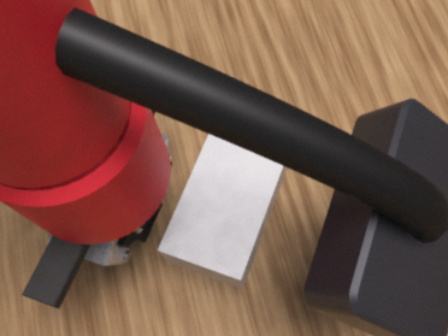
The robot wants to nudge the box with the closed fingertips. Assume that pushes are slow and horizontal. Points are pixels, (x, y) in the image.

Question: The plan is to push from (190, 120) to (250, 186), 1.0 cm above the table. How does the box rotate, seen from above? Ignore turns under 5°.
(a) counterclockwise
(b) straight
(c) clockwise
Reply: c
